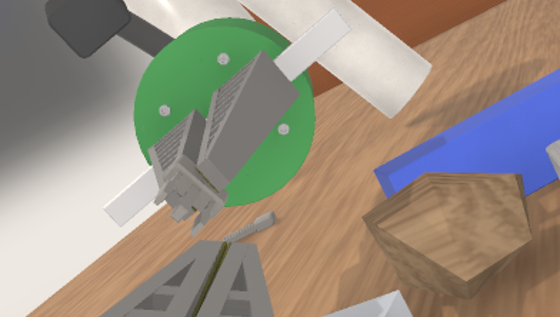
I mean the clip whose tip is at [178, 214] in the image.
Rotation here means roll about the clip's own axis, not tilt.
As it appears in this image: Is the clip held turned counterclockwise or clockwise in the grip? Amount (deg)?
counterclockwise, 7.8°
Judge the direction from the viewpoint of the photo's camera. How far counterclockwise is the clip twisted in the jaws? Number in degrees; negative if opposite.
7.8
